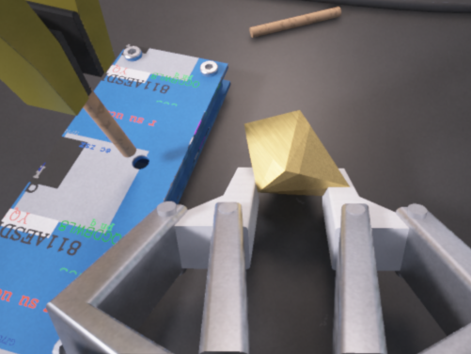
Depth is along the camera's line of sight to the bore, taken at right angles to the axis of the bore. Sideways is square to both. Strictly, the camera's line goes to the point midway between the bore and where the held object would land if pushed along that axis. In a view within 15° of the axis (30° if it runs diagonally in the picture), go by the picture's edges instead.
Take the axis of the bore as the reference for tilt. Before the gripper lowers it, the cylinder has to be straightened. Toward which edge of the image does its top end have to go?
Right
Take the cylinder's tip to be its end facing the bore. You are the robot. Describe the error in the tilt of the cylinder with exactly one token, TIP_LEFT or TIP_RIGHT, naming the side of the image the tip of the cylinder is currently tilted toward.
TIP_RIGHT
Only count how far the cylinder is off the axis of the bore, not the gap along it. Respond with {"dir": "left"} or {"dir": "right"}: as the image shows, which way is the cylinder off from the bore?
{"dir": "left"}
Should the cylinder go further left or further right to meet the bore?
right
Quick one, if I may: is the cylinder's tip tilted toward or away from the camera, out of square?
Toward
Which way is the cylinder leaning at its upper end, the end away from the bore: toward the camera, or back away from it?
Back away from it
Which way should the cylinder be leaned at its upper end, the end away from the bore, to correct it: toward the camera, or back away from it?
Toward the camera
